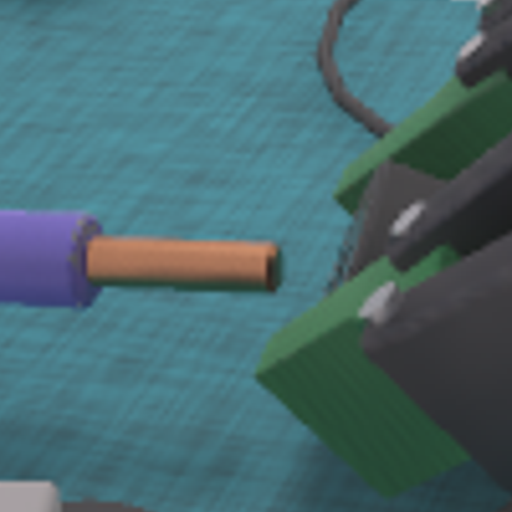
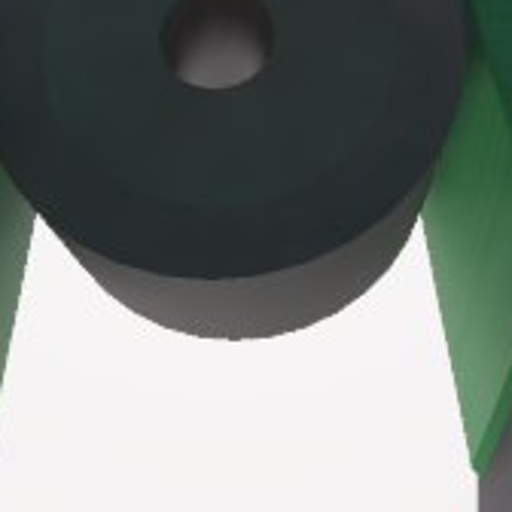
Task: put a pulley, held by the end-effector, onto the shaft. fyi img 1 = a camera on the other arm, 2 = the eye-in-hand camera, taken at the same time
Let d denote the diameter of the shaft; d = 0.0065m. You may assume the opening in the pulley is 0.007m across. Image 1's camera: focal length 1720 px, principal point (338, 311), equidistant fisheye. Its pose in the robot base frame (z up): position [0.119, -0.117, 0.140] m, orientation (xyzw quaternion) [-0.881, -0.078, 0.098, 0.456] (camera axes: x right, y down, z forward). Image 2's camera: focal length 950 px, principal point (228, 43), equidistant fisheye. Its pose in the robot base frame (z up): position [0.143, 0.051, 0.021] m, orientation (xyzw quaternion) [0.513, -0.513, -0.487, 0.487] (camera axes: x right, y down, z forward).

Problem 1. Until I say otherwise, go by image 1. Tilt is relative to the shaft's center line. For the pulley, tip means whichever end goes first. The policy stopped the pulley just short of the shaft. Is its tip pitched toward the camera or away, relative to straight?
Its tip is pitched toward the camera.
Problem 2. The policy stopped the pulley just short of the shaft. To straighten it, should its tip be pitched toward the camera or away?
Its tip should be pitched away from the camera.
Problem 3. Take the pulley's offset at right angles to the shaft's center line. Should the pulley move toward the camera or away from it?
away
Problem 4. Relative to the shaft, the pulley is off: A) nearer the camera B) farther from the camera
A
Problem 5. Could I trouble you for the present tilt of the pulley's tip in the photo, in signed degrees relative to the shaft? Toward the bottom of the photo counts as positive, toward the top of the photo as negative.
-18°
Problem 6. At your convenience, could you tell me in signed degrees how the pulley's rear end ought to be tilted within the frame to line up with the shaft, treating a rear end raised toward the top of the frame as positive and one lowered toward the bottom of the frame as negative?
+18°
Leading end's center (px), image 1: (339, 273)
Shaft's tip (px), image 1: (278, 269)
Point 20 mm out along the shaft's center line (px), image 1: (436, 276)
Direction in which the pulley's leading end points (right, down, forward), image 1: [-0.93, -0.35, -0.08]
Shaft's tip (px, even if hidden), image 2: (202, 127)
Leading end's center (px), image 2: (238, 154)
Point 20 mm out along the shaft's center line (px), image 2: (194, 138)
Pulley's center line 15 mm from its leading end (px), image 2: (222, 69)
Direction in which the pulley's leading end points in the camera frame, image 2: [0.07, 0.47, 0.88]
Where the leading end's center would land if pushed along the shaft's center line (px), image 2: (237, 147)
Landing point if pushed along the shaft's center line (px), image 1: (270, 270)
